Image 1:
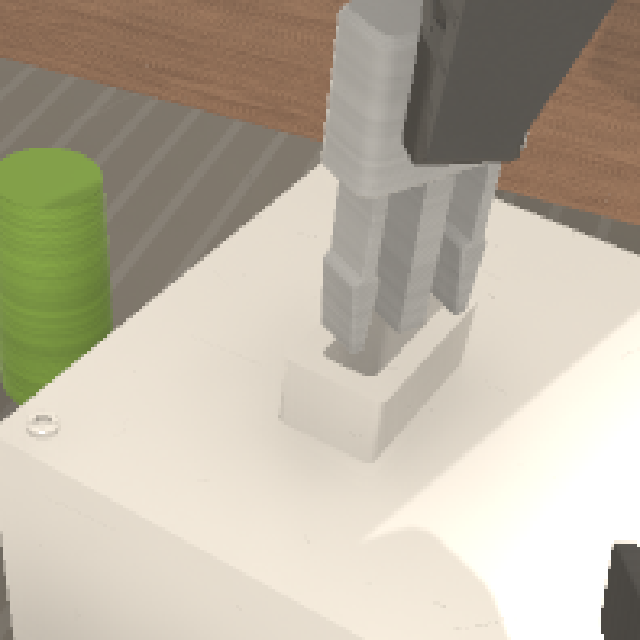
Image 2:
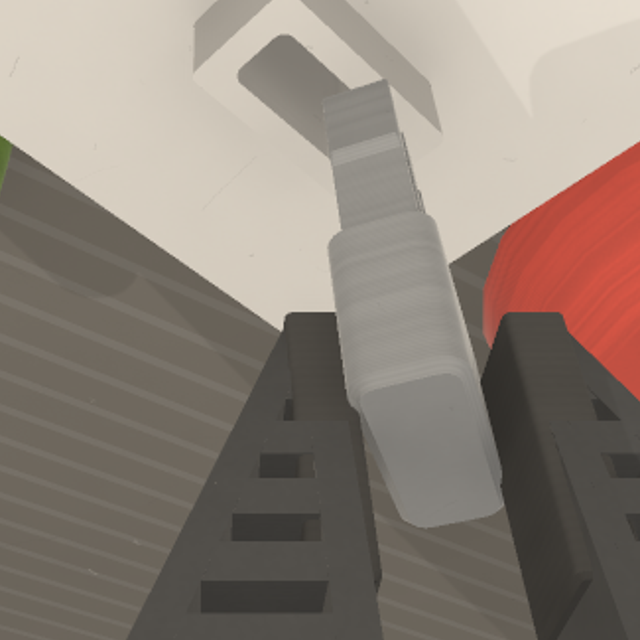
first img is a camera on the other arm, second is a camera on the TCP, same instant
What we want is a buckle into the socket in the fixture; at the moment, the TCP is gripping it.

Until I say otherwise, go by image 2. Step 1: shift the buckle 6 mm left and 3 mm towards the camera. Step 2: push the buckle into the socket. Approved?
Not yet. Turn the buckle 25 degrees counterclockwise, as seen from its back end. Then make that move, and slide it straight in.
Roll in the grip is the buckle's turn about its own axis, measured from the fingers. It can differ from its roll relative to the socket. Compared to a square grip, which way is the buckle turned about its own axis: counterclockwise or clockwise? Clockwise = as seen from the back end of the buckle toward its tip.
Counterclockwise
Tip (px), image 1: (393, 316)
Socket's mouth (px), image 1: (385, 327)
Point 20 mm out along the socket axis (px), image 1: (408, 209)
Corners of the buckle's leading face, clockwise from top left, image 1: (319, 321), (433, 280), (466, 311), (351, 354)
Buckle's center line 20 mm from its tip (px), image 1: (417, 192)
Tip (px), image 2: (374, 152)
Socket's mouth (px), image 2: (321, 108)
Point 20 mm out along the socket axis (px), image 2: (333, 212)
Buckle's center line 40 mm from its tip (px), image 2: (426, 414)
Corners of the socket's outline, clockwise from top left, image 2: (231, 76), (284, 28), (406, 139), (353, 179)
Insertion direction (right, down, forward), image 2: [0.02, -0.73, 0.69]
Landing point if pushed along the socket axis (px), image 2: (368, 118)
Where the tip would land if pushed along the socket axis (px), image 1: (385, 354)
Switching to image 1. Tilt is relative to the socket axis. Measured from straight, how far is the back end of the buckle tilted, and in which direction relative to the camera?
2°, toward the camera
